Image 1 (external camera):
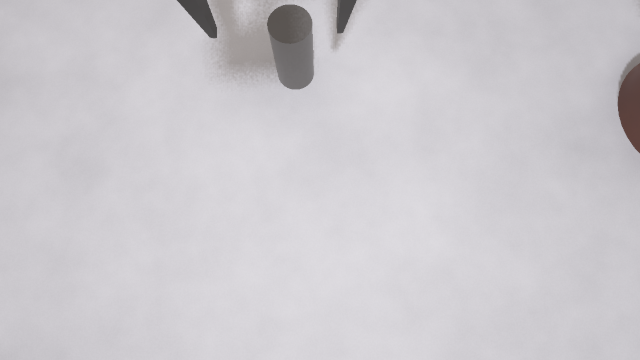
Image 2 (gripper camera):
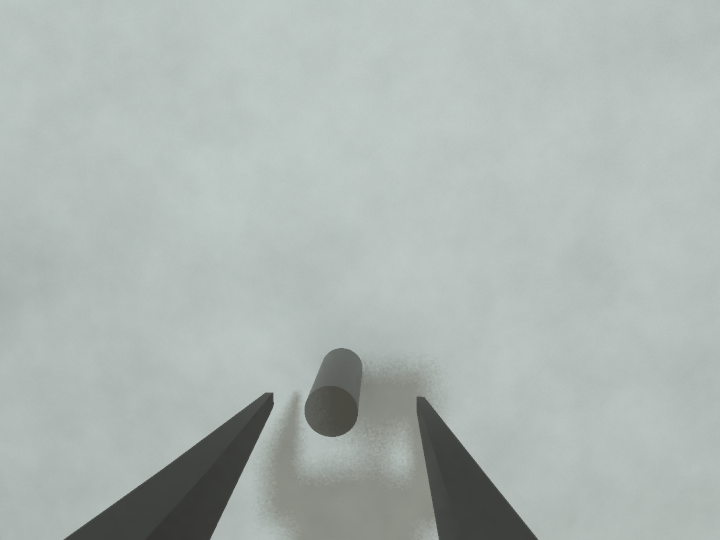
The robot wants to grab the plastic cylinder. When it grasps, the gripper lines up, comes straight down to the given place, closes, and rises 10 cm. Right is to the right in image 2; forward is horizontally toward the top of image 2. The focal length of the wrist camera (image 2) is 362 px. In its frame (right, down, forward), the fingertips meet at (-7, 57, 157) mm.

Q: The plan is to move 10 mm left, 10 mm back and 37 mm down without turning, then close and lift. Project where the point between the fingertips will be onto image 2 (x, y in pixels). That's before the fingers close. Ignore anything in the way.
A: (332, 386)

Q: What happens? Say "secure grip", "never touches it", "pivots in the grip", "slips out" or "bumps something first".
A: secure grip

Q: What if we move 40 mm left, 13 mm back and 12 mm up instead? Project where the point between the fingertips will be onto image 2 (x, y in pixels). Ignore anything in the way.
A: (243, 443)

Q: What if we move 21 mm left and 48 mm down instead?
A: (315, 360)
